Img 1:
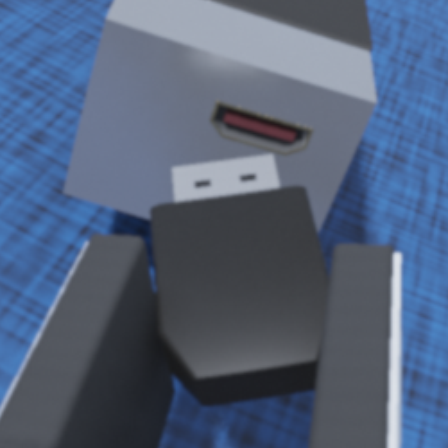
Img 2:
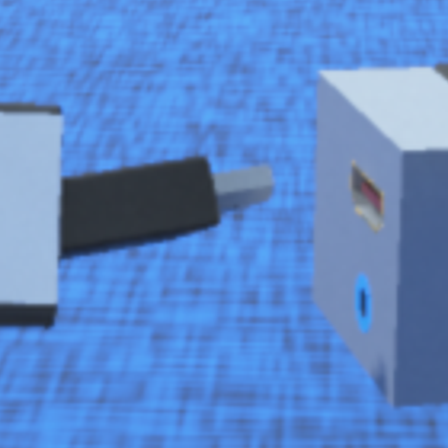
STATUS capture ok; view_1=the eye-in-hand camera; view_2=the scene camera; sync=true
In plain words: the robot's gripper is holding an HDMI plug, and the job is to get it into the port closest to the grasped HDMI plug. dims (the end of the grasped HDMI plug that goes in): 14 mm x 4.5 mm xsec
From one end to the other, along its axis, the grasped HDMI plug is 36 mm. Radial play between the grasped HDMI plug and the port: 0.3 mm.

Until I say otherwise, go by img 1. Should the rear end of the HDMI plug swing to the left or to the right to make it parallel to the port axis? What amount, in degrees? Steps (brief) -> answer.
Leading end at [224, 171]
30 mm back along its center line: [252, 345]
If it were straight, that would be at [206, 327]
The difference has a component of 47.0 px to the right
At about 8.87 px/mm, that's 47.0 / 8.87 = 5.3 mm
Its rear end leans asin(5.3 / 30) = 10° that way, so its leading end points to the left
So: left, 10°

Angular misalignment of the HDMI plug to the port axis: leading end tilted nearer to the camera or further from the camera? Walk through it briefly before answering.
Leading end at [224, 171]
30 mm back along its center line: [252, 345]
If it were straight, that would be at [206, 327]
The difference has a component of 16.9 px further from the camera
At about 5.91 px/mm, that's 16.9 / 5.91 = 2.9 mm
Its rear end leans asin(2.9 / 30) = 6° that way, so its leading end points nearer to the camera
So: nearer

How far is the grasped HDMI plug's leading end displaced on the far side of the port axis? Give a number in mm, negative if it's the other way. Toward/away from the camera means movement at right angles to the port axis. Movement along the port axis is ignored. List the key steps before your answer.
Img 1: leading end at [224, 171], port at [259, 130]
Img 2: leading end at [254, 187], port at [366, 198]
Let g be the gap along the axis, d the offset away from img 1's camera, and s the offset to the right in img 1
s ≈ -4.6 mm
In img 1 it looks 6.1 mm out along the axis: 0.55 g + 0.83 d + 0.03 s = 6.1
In img 2 it looks 14.5 mm out along the axis: 0.97 g + 0.02 d - 0.26 s = 14.5
Solving: g = 13.7 mm, d = -1.6 mm
So: -1.6

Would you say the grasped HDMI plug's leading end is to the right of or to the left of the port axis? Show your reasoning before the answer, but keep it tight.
Leading end at [224, 171], port at [259, 130]
Gap along the axis ≈ 13.9 mm
Pushed straight in, it lands at [230, 118]
Its miss has a component of 29.8 px to the left
Scale that way ≈ 6.52 px/mm
Offset = 29.8 / 6.52 = 4.6 mm
So: left

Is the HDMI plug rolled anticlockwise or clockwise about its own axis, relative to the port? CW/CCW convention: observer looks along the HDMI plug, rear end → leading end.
anticlockwise

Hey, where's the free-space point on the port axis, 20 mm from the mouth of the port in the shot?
[253, 212]

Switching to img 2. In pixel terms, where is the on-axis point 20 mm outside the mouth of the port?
[215, 206]

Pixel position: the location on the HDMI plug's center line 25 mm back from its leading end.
[71, 218]

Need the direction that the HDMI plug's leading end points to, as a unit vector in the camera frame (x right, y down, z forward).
[0.89, -0.16, 0.44]

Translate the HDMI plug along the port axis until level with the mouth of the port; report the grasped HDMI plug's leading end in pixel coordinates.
[357, 183]

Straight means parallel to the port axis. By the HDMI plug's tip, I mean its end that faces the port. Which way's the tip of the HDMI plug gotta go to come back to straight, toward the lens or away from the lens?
Toward

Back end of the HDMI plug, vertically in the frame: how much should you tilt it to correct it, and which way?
6°, up
